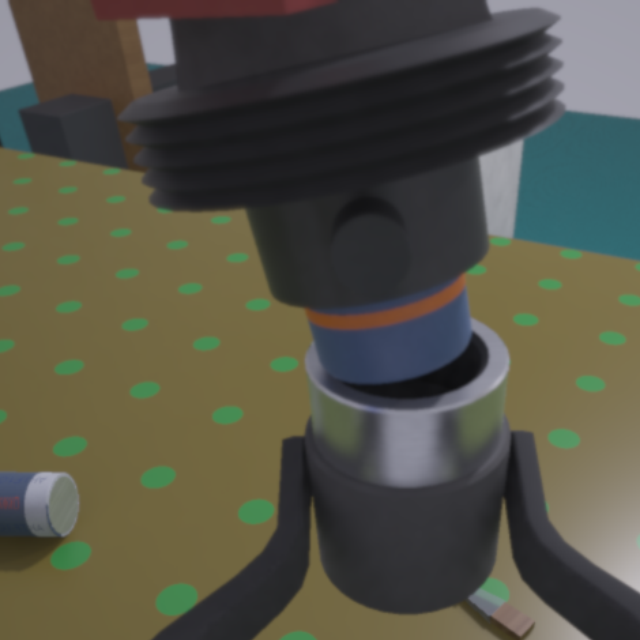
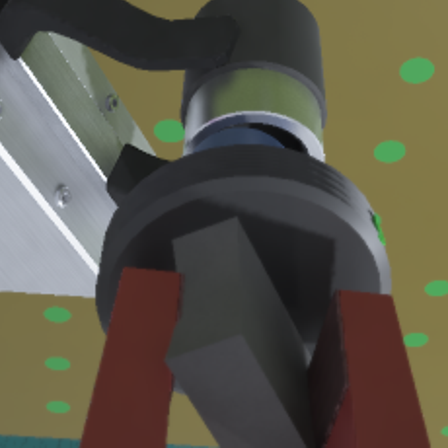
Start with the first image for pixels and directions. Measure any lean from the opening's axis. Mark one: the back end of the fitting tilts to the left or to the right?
left
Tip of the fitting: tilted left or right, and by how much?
Right by 10°
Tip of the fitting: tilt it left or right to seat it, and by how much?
Left by 10°
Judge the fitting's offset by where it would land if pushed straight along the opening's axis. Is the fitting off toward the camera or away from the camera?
toward the camera
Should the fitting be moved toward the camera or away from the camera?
away from the camera
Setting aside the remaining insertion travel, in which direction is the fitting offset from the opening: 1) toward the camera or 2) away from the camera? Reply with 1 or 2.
1
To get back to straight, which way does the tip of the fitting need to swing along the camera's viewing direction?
Away from the camera
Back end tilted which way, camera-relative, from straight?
Away from the camera.
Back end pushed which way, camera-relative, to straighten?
Toward the camera.
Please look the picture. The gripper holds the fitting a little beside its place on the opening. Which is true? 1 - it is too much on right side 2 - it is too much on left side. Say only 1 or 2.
2
